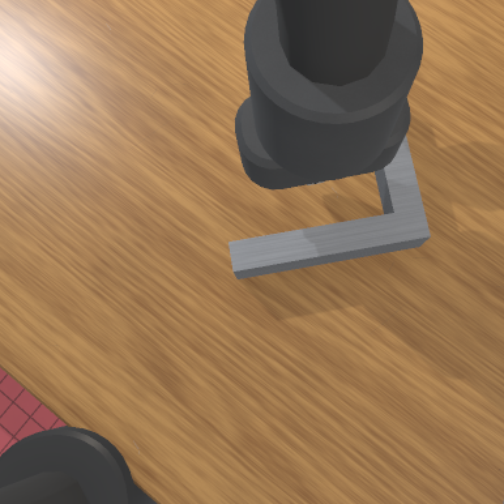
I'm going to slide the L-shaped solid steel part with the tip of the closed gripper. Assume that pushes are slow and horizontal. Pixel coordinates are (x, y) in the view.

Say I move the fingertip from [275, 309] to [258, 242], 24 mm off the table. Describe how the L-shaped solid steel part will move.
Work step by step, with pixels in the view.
In the view, it goes mostly up.
The center of mass is at [354, 205]. Projected to the push's height, it's at [355, 201].
The push's line passes left of the center of mass.
Pushing up, left of the center of mass, turns it clockwise.
Answer: It slides, and turns clockwise by about 10° (seen from above).
